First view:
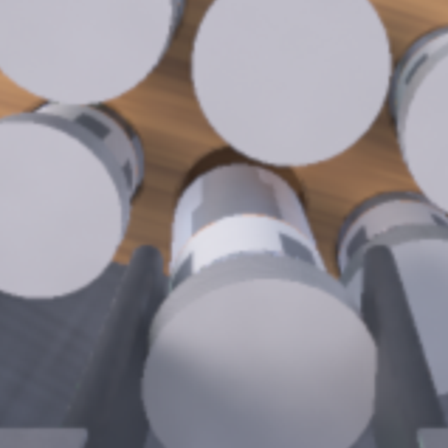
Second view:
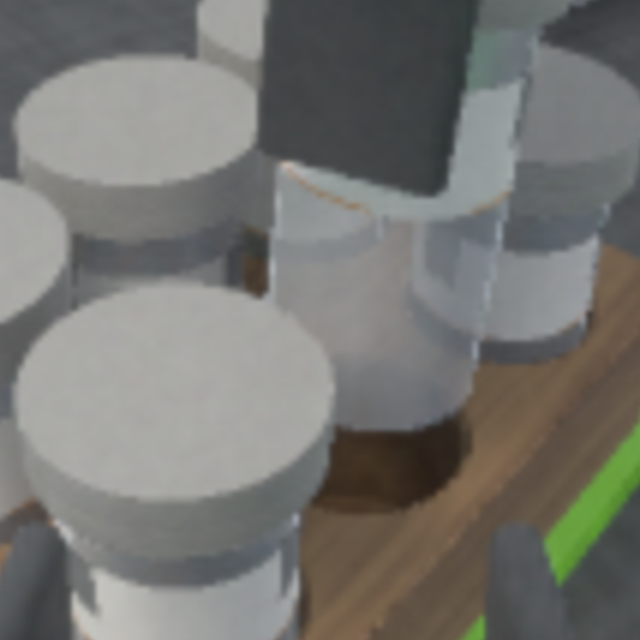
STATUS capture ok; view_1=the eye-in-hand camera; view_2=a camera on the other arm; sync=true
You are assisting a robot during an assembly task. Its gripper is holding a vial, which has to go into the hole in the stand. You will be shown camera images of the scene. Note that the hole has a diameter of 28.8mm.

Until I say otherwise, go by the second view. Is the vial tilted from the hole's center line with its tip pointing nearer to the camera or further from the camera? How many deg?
5° nearer
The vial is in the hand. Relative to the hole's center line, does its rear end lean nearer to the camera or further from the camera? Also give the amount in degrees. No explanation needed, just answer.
5° further
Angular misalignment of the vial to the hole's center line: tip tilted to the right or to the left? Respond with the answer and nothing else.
Left
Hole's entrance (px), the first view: (241, 208)
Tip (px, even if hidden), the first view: (239, 225)
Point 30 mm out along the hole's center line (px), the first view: (233, 258)
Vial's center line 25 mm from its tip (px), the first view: (246, 274)
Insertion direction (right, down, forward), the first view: [0.00, -0.36, 0.93]
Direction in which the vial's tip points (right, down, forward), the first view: [-0.10, -0.38, 0.92]
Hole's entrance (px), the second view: (359, 431)
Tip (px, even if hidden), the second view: (366, 371)
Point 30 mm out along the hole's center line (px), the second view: (374, 253)
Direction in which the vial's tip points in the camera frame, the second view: [-0.09, 0.72, 0.68]
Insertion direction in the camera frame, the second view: [-0.04, 0.66, 0.75]
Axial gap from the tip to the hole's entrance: 10.9 mm
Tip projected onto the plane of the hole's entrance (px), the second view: (361, 431)
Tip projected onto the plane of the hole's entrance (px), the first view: (241, 209)
